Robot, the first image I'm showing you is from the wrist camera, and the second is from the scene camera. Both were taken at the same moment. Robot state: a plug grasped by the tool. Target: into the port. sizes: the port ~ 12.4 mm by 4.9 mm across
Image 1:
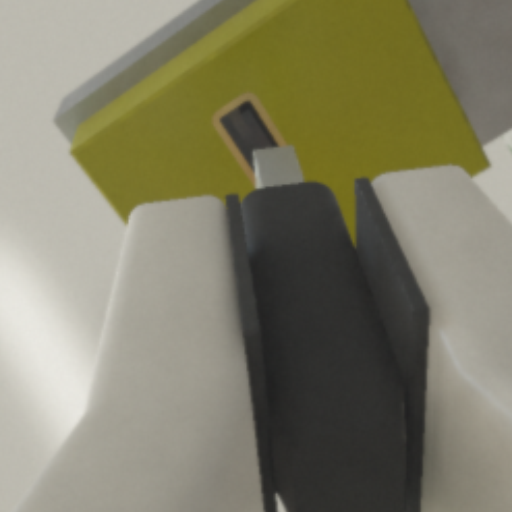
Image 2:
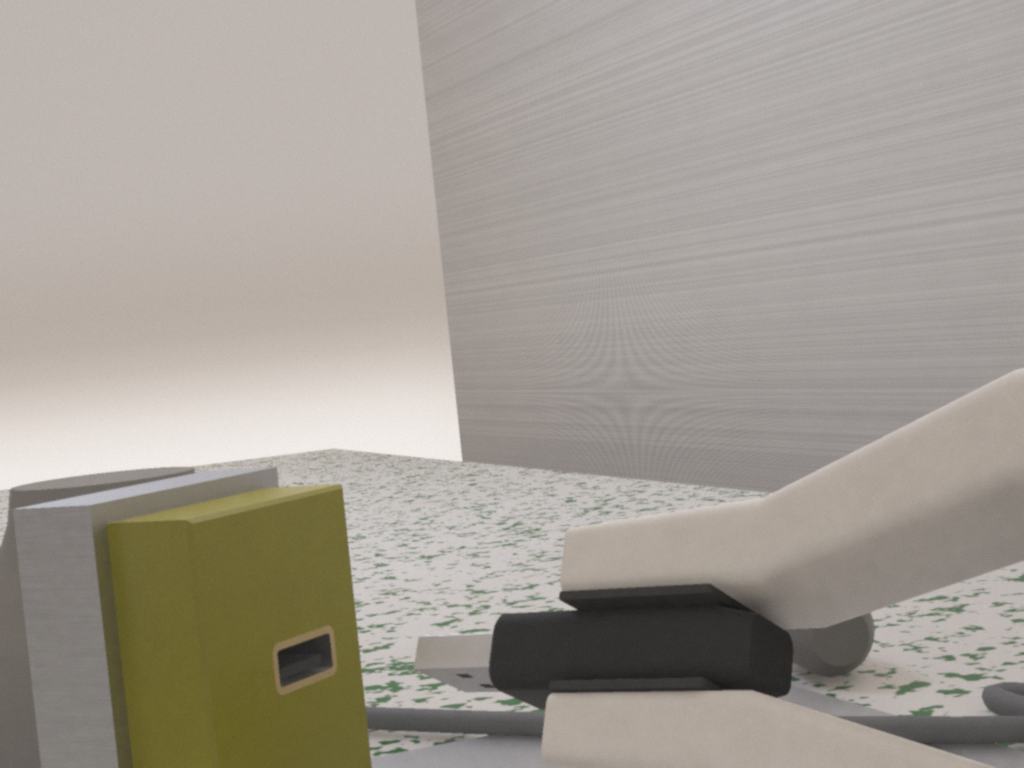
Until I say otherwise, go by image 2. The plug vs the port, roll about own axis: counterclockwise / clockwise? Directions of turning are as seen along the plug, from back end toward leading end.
clockwise
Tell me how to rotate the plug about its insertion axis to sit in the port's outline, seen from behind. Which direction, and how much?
Counterclockwise, 27 degrees
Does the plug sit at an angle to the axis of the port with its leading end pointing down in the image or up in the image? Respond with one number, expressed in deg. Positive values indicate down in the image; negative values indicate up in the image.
1
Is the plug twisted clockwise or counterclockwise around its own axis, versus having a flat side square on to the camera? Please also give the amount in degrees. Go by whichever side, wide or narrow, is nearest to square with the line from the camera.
15 deg clockwise
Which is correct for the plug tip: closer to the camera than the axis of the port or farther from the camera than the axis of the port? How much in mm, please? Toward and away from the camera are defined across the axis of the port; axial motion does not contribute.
1 mm farther
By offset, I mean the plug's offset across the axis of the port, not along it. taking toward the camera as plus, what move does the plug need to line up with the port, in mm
+1 mm
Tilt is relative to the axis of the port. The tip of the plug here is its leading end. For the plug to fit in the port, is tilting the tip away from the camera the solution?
No
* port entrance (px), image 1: (258, 146)
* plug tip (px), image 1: (276, 196)
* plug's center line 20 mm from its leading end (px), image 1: (299, 289)
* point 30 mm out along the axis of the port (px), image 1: (282, 236)
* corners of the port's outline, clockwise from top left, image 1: (218, 119), (249, 98), (296, 172), (266, 191)
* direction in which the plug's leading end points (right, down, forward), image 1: [-0.04, -0.58, 0.81]
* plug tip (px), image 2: (441, 664)
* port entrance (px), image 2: (305, 659)
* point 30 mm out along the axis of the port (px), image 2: (502, 659)
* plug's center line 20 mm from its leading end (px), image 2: (575, 660)
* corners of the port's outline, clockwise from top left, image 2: (276, 651), (329, 632), (333, 667), (280, 688)
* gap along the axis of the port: 21 mm
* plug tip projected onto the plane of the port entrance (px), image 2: (308, 664)
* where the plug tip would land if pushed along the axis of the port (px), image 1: (260, 140)
